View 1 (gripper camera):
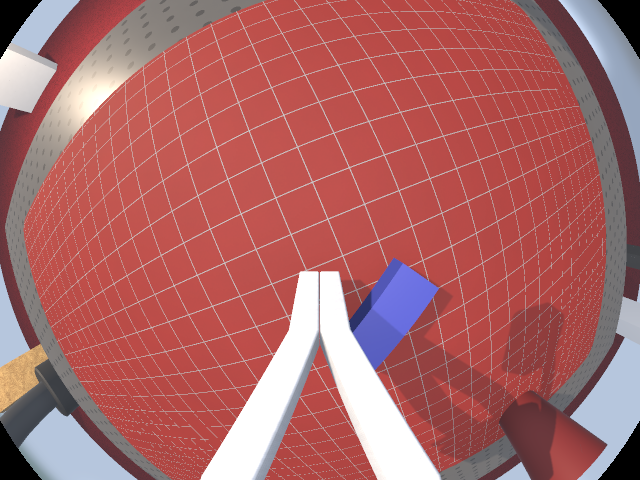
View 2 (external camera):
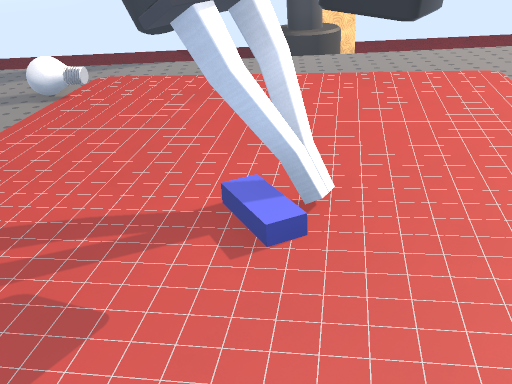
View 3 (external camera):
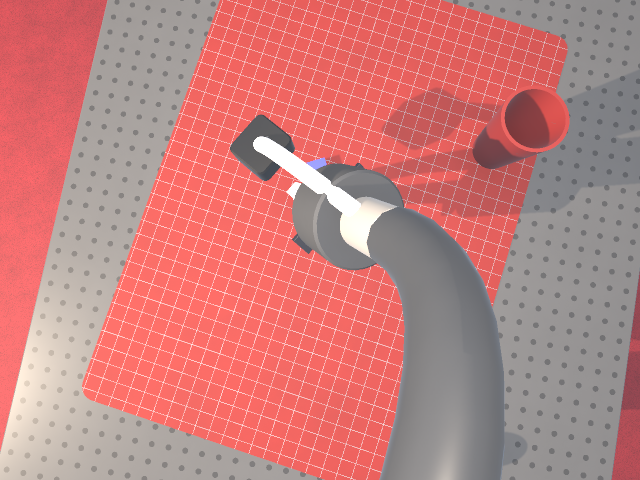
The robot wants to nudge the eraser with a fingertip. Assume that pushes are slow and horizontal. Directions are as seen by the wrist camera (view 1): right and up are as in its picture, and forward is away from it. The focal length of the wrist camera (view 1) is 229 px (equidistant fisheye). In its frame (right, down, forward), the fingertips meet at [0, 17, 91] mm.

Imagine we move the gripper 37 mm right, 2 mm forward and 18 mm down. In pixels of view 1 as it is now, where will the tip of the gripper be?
[402, 317]

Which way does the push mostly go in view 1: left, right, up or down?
right

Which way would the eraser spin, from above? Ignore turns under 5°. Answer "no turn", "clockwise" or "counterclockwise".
clockwise
